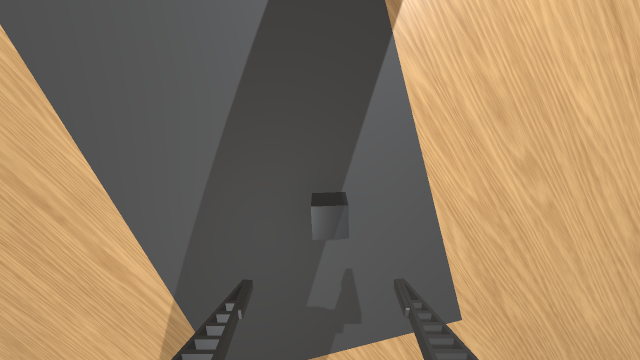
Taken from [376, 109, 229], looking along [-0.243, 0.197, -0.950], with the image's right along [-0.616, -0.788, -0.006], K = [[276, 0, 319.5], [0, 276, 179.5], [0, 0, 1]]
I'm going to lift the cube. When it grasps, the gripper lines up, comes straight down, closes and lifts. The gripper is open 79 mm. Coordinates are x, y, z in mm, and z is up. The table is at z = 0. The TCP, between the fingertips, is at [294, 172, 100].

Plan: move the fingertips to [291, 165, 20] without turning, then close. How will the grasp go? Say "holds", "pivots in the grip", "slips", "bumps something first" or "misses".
holds

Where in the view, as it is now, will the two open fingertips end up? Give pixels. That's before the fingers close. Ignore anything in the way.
[284, 217] and [379, 216]

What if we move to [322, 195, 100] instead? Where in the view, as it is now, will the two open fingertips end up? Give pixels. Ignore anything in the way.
[189, 271] and [331, 270]

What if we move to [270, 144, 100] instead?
[318, 286] and [458, 285]

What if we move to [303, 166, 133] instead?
[232, 311] and [413, 311]

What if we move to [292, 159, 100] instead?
[272, 274] and [415, 273]
